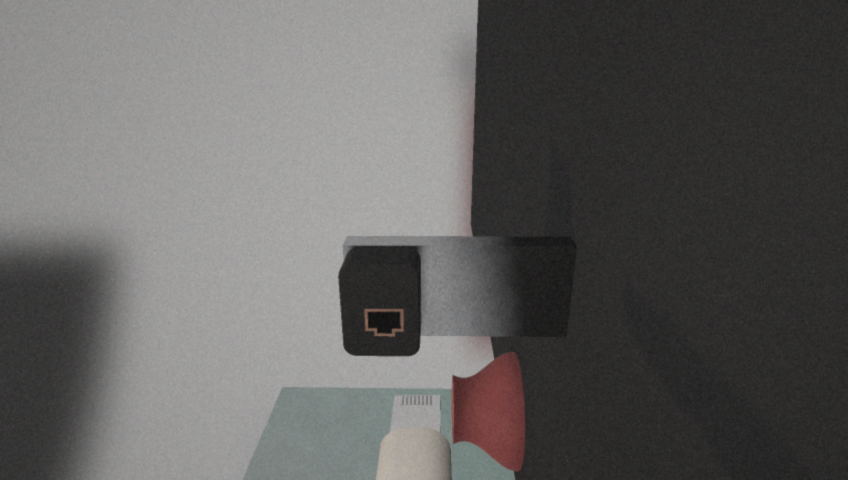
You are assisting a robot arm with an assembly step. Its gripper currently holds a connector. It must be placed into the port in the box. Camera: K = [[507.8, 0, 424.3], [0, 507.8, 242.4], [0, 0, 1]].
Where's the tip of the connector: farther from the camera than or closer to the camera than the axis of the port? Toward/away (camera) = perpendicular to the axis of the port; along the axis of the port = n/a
Closer

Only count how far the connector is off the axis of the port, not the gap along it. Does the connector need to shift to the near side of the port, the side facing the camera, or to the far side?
far

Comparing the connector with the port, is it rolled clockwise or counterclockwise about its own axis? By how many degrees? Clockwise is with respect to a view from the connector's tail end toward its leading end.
Counterclockwise, 1.6 degrees

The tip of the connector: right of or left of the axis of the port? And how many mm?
Right, 13 mm

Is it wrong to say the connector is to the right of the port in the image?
No
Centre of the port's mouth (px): (384, 320)
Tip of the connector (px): (417, 405)
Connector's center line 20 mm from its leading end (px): (414, 465)
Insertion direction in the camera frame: [0.02, -0.37, 0.93]
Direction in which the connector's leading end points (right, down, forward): [0.02, -0.37, 0.93]
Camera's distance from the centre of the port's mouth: 19.3 cm
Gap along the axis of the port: 60 mm
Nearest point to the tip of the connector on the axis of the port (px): (362, 436)
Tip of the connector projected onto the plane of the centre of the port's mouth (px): (423, 296)
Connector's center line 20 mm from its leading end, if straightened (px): (414, 465)
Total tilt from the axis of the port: 0.0 degrees
